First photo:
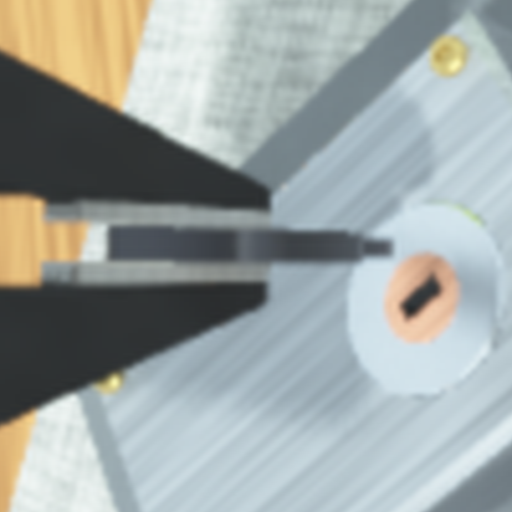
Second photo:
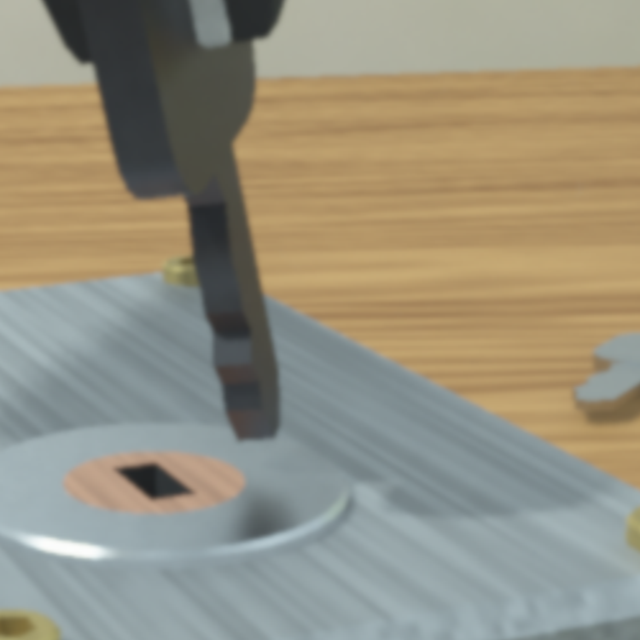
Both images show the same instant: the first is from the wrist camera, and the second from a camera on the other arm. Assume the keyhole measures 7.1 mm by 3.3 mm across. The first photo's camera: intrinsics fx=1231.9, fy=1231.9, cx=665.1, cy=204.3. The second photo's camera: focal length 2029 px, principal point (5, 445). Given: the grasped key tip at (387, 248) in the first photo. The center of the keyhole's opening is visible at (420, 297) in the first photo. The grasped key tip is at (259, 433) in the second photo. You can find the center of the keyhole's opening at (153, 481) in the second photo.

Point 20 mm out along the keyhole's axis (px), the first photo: (314, 275)
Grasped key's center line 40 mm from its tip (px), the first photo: (187, 244)
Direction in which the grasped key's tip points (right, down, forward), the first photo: [0.30, 0.05, 0.95]
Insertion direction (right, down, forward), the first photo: [0.46, 0.20, 0.86]
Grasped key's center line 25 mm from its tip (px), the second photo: (186, 88)
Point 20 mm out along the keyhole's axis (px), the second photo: (151, 191)
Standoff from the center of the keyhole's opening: 2.4 mm
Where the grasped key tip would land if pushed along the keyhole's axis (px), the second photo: (258, 467)
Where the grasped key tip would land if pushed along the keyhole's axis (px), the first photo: (399, 251)
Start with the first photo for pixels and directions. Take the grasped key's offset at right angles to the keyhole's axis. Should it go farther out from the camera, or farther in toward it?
Farther in toward the camera, 5.7 mm.
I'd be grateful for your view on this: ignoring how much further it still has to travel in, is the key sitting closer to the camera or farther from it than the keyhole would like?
farther
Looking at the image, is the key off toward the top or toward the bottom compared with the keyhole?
It's off toward the top of the image.
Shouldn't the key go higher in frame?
No
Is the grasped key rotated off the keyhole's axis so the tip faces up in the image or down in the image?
Up
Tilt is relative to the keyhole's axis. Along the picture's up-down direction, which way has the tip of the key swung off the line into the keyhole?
Upward
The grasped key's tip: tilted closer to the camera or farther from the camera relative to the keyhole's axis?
Farther
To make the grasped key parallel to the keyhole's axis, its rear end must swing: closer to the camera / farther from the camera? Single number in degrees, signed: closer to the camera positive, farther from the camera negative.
-12
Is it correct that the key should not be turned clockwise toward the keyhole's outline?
Yes
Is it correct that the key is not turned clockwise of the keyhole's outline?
No
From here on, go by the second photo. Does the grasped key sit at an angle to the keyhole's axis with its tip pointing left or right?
Right
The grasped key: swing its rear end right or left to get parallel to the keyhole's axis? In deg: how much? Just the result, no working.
Right, 11°
